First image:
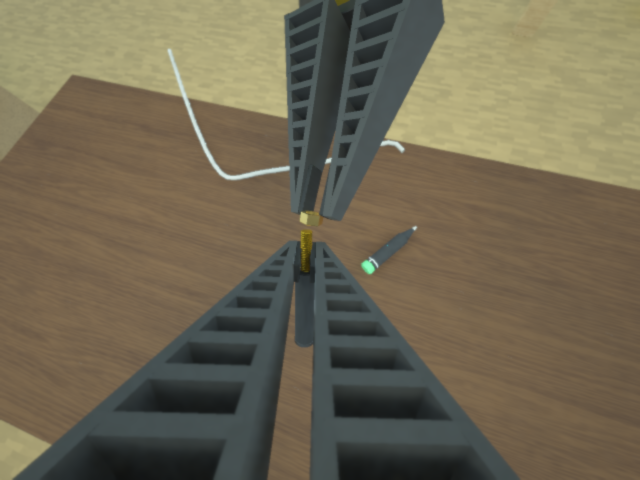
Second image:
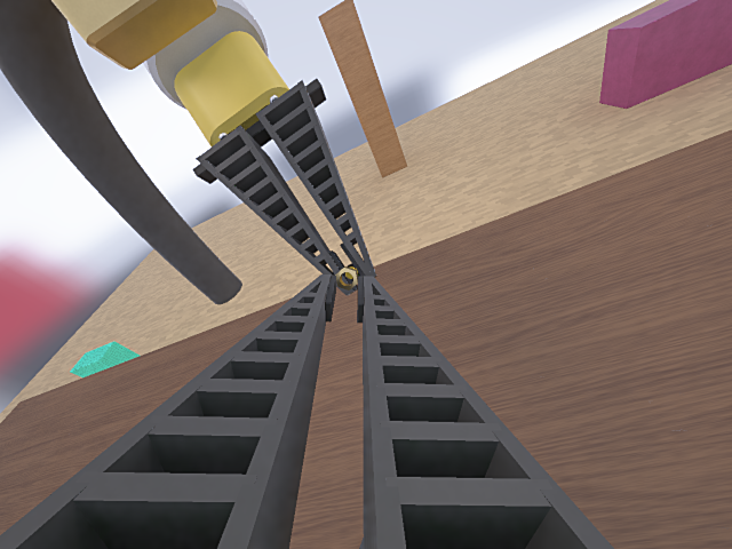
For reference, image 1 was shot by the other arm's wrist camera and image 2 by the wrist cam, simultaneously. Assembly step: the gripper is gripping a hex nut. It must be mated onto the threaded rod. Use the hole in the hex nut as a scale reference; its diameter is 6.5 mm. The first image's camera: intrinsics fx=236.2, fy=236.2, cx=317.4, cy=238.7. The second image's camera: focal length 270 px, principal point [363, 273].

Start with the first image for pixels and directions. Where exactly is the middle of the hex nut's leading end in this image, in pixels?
[311, 223]

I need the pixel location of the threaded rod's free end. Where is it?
[306, 231]

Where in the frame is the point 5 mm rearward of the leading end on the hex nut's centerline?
[312, 213]

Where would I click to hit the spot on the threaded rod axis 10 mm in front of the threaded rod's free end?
[306, 210]

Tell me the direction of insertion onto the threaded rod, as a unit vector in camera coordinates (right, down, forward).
[-0.03, 0.94, 0.35]

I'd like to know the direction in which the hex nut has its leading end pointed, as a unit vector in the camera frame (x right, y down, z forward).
[-0.15, 0.94, 0.30]

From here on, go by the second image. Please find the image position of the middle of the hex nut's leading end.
[348, 277]

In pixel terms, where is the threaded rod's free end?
[351, 272]

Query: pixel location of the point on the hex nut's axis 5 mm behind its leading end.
[346, 279]

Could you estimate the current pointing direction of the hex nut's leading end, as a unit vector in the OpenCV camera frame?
[0.12, -0.11, 0.99]

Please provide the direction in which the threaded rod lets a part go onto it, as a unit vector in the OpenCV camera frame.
[0.05, 0.00, 1.00]

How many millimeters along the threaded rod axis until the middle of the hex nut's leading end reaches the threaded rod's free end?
3.5 mm

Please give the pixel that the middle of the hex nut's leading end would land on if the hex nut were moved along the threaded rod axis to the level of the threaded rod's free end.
[349, 277]

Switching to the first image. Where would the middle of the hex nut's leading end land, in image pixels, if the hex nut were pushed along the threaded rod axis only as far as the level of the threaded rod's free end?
[310, 230]

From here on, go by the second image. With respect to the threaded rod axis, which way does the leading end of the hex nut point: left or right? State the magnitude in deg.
Right, 4°

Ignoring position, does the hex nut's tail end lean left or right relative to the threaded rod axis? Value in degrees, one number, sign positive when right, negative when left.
-4

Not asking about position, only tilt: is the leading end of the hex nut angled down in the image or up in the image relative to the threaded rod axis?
Up

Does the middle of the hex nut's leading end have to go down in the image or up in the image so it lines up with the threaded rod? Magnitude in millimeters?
Up, 2.3 mm

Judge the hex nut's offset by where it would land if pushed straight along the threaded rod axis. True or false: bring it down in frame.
False

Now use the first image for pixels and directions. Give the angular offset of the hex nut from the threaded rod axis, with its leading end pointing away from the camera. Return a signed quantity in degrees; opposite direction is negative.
-3
